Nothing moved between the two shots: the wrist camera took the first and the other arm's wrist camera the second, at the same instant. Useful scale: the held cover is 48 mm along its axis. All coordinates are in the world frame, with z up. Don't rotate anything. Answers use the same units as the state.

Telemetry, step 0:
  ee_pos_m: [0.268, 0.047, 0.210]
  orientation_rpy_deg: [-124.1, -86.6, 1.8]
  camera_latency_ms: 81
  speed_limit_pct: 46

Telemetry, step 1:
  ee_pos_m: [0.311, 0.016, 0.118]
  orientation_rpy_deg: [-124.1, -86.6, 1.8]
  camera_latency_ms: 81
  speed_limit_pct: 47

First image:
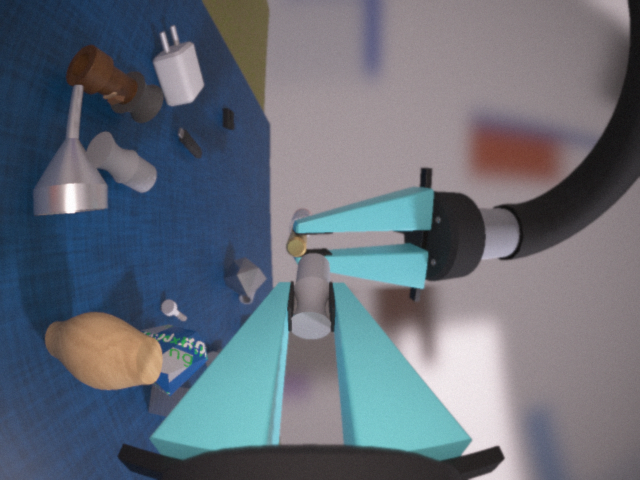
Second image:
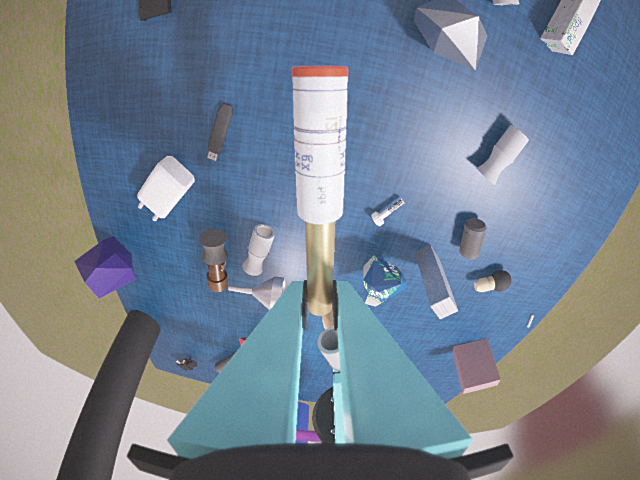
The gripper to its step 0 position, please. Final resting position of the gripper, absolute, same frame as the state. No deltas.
[0.268, 0.047, 0.210]
